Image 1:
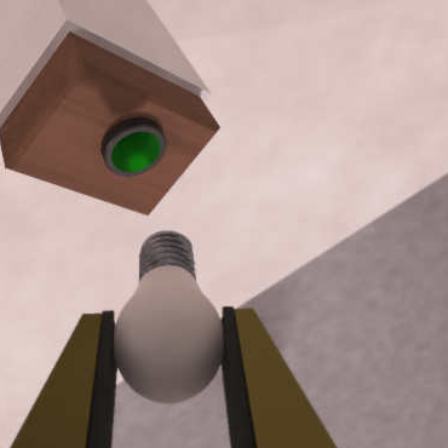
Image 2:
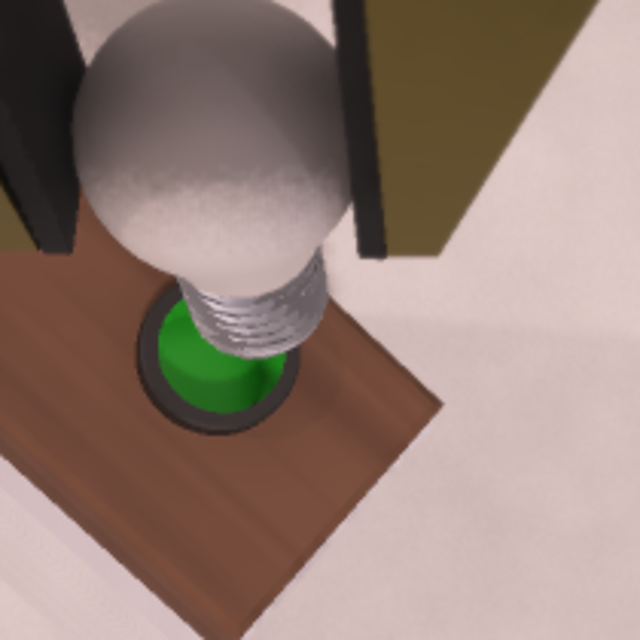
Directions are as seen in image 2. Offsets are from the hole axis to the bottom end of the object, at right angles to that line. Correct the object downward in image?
No
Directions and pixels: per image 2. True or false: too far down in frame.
True
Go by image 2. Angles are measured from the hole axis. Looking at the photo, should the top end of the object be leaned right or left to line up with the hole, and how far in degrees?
Right, 18°
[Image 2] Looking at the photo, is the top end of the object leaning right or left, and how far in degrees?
Left, 18°
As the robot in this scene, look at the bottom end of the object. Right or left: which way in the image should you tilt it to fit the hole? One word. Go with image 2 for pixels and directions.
left
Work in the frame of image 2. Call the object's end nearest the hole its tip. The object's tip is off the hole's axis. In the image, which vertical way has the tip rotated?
Down
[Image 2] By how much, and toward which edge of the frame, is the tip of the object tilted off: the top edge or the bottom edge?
12° toward the bottom edge
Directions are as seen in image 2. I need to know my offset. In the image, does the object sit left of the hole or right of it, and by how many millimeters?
Left of it, 3 mm
